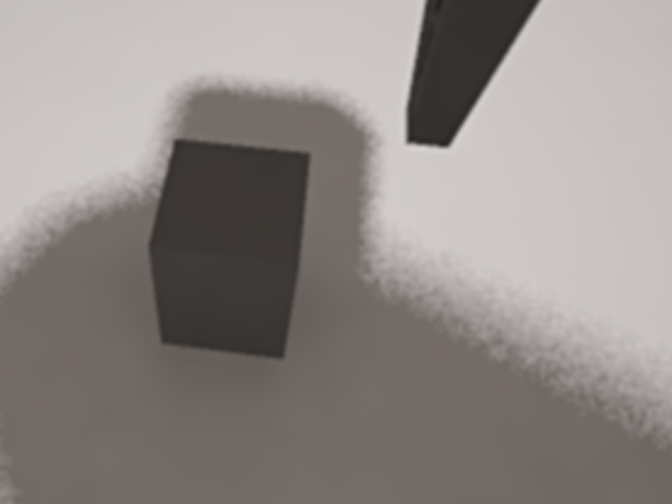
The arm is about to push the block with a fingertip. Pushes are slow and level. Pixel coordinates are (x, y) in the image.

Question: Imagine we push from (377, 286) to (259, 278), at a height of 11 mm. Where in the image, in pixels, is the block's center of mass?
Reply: (231, 253)

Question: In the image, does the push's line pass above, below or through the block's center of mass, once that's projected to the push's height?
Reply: Through it

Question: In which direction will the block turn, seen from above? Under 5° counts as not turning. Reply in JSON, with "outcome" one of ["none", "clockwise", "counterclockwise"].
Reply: {"outcome": "none"}
